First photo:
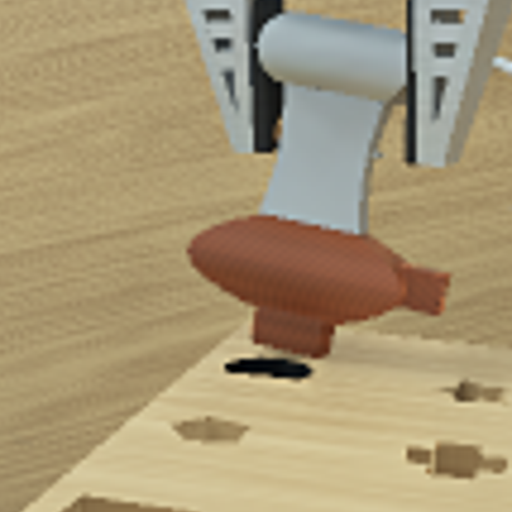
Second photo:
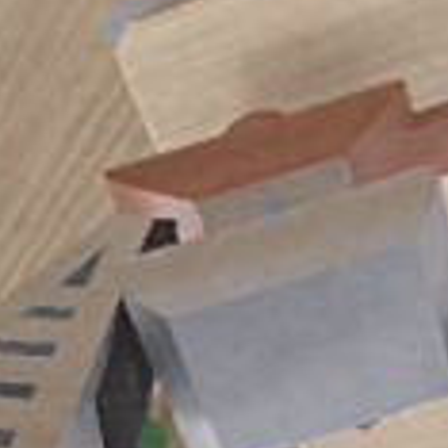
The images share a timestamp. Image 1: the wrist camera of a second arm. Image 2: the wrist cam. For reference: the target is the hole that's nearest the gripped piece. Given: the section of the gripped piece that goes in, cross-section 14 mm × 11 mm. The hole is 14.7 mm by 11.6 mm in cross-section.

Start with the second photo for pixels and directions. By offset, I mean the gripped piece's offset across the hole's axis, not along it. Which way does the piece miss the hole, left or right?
left
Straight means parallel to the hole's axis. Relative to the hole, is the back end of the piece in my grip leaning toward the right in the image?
Yes
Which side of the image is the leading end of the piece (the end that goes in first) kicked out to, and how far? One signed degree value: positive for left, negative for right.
5°
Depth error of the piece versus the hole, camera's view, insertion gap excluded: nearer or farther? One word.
nearer
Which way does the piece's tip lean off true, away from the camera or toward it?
Away
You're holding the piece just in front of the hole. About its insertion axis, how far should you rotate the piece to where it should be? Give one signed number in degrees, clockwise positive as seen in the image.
-4°
